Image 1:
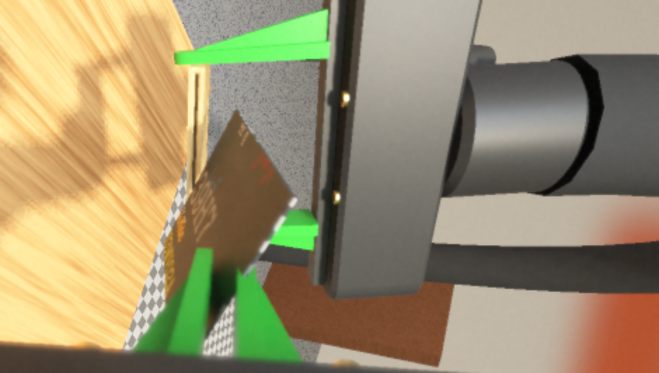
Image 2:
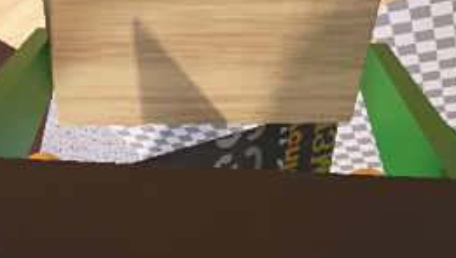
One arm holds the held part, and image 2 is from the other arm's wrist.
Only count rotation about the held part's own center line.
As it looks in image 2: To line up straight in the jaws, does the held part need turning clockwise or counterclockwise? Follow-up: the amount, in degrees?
Clockwise, 26°

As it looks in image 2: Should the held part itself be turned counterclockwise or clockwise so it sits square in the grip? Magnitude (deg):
Clockwise, 26°

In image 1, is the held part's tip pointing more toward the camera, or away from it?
Away
